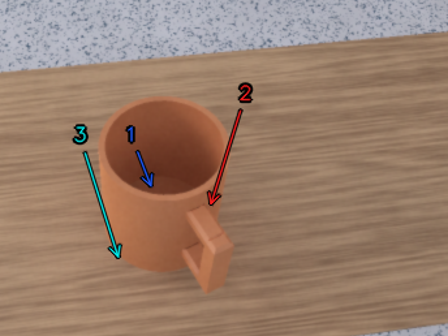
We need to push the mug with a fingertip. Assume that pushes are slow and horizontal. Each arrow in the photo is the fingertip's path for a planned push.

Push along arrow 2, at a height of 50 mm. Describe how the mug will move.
It slides, and turns clockwise by about 30° (seen from above).
